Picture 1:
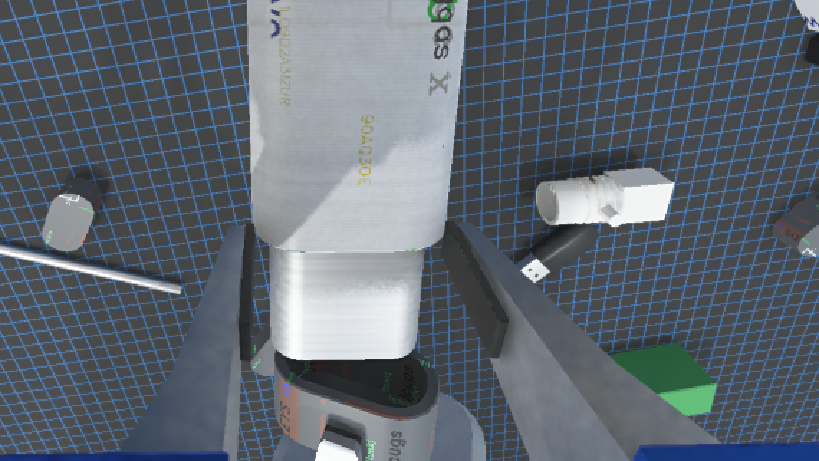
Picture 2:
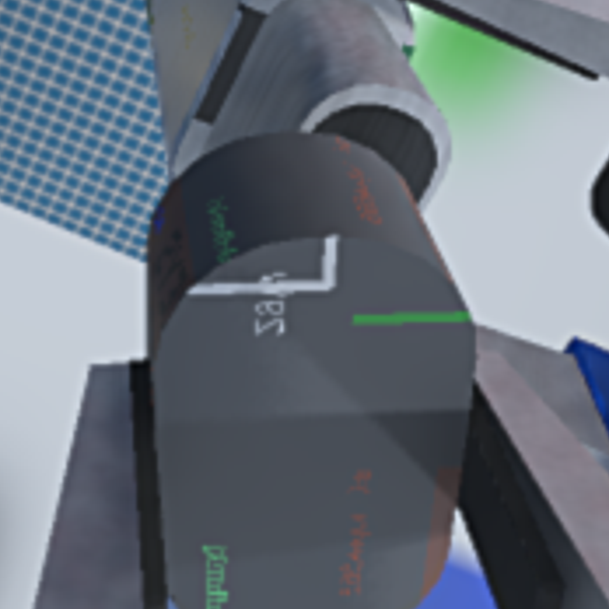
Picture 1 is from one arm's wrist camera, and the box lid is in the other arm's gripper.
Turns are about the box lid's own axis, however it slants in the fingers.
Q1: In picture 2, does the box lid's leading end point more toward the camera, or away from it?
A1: Away
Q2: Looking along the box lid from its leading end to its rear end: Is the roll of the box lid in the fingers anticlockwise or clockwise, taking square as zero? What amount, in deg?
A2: 0°
